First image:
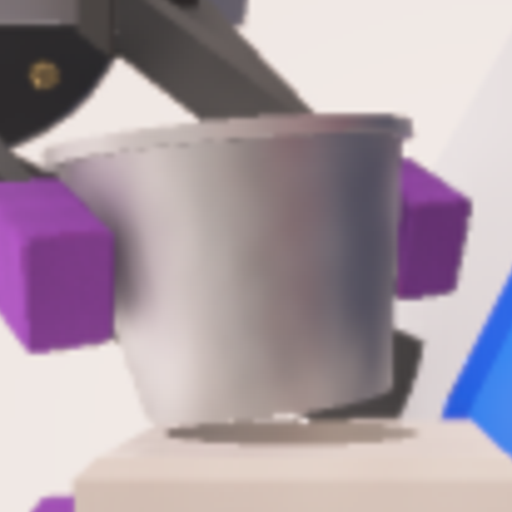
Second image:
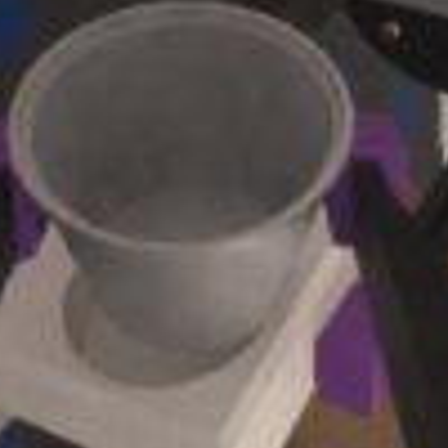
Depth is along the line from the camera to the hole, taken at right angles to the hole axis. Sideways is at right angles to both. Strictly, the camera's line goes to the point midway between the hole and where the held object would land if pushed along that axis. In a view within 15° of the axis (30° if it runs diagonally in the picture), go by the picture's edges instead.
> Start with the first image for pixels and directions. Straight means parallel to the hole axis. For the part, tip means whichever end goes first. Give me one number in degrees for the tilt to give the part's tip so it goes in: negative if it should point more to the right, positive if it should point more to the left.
+7.7°

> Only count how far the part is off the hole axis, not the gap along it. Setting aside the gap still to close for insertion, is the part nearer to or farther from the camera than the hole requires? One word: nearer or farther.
nearer

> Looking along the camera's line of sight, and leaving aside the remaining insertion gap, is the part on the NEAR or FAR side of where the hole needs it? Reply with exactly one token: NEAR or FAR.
NEAR

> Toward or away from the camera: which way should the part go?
Away from the camera

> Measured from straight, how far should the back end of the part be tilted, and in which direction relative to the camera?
2.9°, away from the camera

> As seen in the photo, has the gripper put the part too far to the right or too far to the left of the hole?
It has put it too far to the left.

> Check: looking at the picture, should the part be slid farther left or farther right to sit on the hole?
Farther right

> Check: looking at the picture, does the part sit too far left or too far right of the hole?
Too far left
